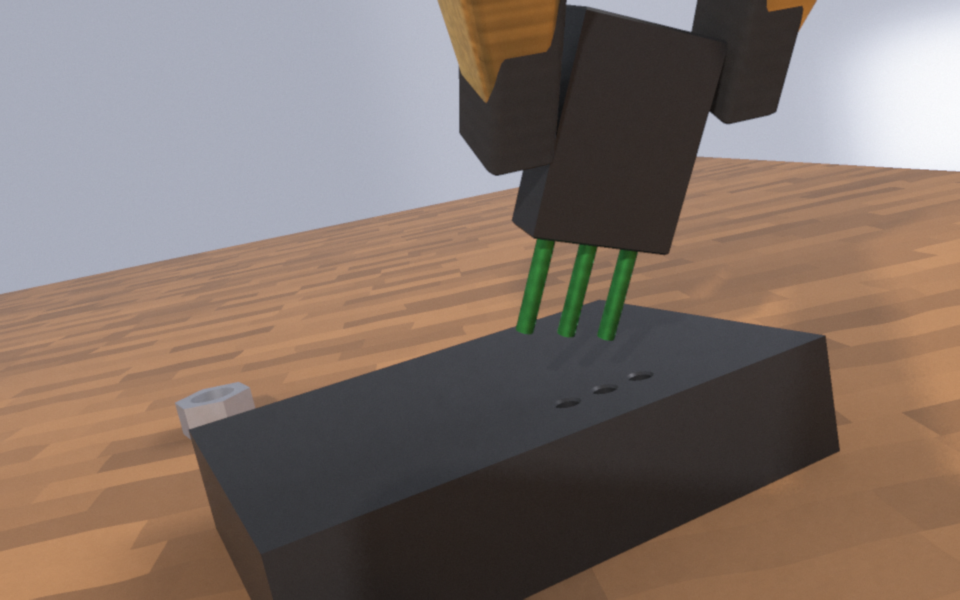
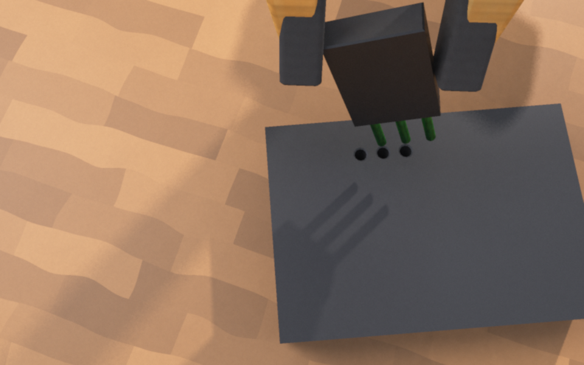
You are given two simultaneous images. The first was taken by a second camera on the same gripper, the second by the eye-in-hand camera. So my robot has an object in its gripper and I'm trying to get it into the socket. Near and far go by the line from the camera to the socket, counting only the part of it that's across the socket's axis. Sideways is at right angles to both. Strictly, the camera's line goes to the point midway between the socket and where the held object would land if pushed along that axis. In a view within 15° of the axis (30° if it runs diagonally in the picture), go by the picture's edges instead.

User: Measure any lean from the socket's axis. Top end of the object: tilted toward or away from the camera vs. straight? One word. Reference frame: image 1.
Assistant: toward

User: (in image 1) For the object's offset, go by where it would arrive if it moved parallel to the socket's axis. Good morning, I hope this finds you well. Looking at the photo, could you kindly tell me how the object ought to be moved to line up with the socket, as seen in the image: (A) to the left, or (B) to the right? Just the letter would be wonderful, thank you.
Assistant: B

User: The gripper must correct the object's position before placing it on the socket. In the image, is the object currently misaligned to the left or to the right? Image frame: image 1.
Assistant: To the left

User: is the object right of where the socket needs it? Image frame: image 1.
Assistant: no

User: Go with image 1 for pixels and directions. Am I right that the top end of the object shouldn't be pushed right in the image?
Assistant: Yes

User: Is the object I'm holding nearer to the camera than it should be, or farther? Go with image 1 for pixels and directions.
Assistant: It's nearer than it should be.

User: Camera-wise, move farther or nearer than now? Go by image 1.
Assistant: Farther

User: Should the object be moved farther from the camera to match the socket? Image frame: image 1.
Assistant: Yes
